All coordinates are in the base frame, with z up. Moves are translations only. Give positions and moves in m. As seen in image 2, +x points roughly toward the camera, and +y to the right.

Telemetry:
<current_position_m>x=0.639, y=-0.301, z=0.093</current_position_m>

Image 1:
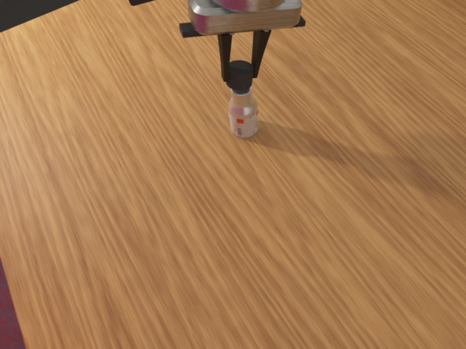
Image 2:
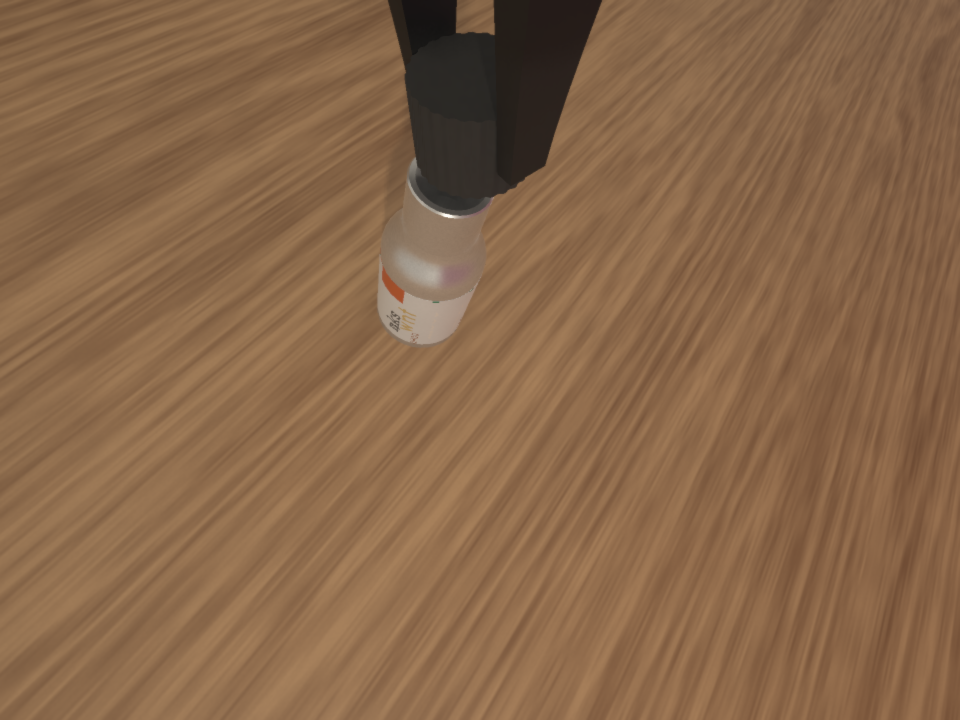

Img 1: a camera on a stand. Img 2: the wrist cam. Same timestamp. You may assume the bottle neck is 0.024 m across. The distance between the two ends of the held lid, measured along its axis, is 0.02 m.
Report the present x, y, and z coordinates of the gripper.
x=0.639, y=-0.301, z=0.093
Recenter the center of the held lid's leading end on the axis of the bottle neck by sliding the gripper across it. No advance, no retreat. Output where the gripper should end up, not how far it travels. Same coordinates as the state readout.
x=0.638, y=-0.305, z=0.093
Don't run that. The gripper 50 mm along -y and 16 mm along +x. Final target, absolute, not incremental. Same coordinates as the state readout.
x=0.655, y=-0.351, z=0.093
